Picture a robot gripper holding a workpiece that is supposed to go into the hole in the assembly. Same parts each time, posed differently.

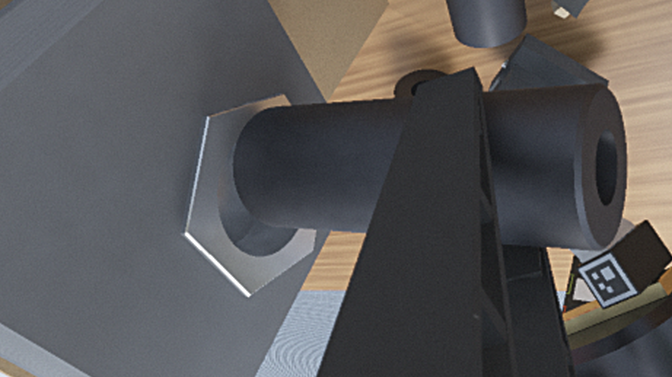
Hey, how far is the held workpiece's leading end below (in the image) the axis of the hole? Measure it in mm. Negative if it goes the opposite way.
-8.4

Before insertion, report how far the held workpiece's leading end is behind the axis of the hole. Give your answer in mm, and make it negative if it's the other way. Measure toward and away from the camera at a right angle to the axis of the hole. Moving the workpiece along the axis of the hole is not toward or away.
0.9

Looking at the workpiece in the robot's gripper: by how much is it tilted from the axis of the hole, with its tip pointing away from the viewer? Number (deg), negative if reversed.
7

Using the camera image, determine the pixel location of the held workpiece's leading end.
(283, 166)

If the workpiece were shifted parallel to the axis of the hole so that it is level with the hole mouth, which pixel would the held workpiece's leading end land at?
(270, 166)

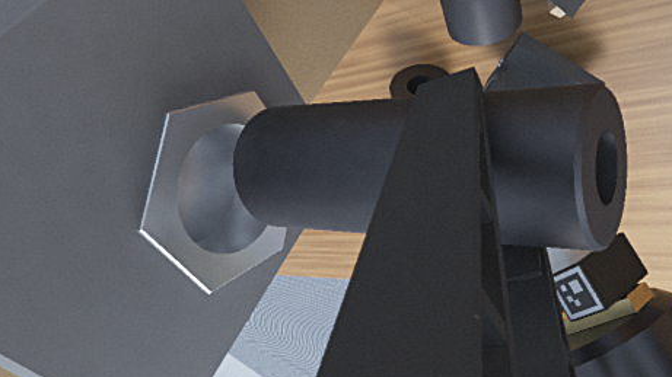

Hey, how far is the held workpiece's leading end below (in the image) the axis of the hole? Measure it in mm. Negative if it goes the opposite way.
-9.0

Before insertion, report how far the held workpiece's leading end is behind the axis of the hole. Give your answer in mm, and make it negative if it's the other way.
6.6

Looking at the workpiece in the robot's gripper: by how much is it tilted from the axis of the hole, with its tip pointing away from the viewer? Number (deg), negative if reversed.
5

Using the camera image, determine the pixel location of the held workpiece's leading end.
(283, 166)

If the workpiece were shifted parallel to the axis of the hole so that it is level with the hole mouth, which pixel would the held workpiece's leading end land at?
(251, 163)
